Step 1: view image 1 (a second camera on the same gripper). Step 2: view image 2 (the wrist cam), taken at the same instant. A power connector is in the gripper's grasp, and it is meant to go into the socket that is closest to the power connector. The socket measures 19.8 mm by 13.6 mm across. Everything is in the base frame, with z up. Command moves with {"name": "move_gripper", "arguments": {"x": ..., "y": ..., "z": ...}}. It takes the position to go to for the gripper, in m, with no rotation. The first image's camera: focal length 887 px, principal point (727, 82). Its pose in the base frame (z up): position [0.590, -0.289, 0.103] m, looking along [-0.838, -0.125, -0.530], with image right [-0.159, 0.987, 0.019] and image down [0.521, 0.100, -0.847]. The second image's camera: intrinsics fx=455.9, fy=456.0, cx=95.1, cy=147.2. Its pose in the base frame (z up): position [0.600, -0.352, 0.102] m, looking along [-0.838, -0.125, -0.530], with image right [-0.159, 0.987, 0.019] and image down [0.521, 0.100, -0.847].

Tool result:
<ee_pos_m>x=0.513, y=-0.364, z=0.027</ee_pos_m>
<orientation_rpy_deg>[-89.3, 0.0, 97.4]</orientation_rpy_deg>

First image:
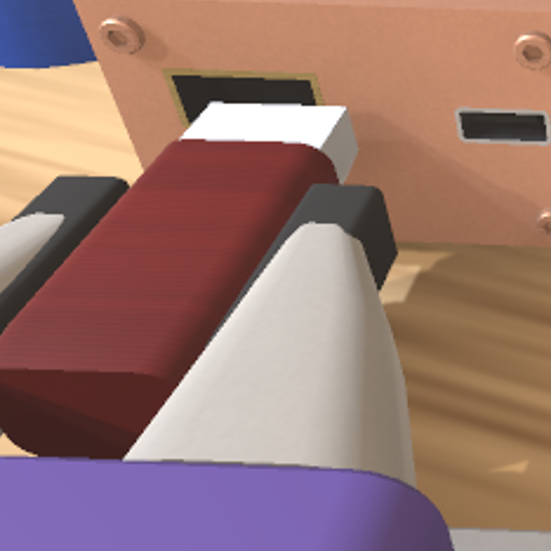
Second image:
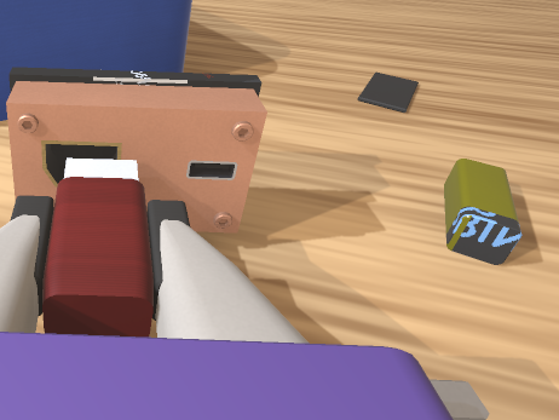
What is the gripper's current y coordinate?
-0.364 m
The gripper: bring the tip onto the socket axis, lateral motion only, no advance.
{"name": "move_gripper", "arguments": {"x": 0.514, "y": -0.370, "z": 0.030}}
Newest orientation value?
[-89.3, 0.0, 97.4]
